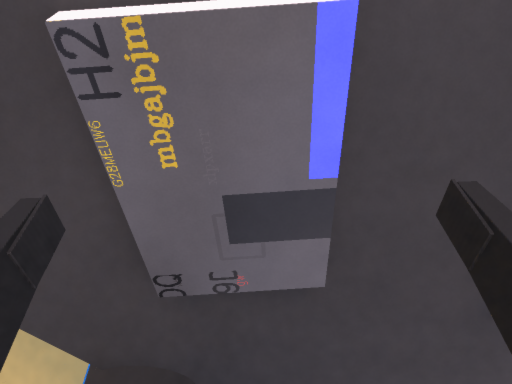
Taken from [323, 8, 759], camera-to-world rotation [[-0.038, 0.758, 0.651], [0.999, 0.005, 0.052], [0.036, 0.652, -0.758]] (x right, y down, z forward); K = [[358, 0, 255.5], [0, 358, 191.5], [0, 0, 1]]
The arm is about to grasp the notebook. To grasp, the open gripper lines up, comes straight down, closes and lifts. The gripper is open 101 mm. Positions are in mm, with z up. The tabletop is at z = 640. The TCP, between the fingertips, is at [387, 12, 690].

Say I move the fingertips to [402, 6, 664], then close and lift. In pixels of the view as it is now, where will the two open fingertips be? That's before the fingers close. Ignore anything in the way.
[84, 192] and [378, 181]

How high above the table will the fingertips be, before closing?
24 mm

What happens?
The fingers miss it, and close on air.
